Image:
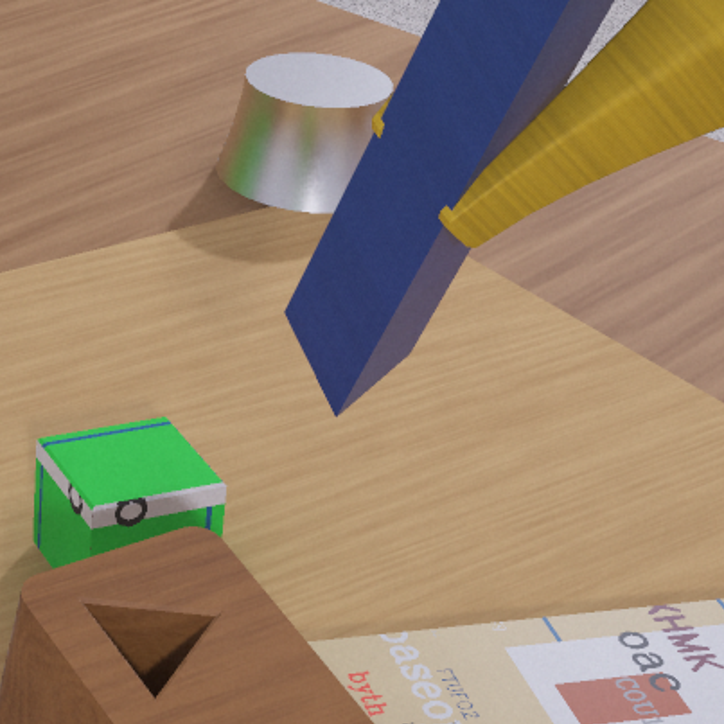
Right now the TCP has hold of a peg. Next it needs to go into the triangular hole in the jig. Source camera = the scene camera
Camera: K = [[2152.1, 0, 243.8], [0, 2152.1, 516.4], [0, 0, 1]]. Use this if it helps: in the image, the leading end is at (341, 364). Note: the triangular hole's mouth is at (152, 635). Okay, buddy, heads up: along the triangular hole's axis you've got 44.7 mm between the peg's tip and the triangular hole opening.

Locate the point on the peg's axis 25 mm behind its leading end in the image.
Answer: (409, 239)
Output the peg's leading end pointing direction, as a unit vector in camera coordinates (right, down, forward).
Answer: [-0.32, 0.59, 0.75]
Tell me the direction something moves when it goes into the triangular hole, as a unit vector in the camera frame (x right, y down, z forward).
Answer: [-0.22, 0.71, 0.67]
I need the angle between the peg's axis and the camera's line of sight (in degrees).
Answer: 47
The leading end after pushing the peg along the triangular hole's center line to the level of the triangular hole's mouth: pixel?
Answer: (267, 587)
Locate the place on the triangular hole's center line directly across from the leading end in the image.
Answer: (217, 407)
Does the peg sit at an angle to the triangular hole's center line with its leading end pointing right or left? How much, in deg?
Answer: 7° left
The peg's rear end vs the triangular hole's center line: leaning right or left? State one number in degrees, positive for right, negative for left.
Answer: 7
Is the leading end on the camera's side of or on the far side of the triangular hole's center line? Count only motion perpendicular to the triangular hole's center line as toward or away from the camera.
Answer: Far side
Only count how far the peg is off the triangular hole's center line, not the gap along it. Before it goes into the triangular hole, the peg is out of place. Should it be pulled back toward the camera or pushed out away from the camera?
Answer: Pulled back
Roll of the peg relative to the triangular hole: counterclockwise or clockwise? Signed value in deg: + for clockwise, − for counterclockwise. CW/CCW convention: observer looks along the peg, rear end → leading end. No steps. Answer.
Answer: 10
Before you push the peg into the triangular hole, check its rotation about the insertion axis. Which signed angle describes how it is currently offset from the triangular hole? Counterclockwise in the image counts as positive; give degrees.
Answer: -10°
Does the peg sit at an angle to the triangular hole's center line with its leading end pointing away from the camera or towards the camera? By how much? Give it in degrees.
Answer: 7° away
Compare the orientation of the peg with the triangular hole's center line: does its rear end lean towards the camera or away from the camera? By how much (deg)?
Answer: 7° towards
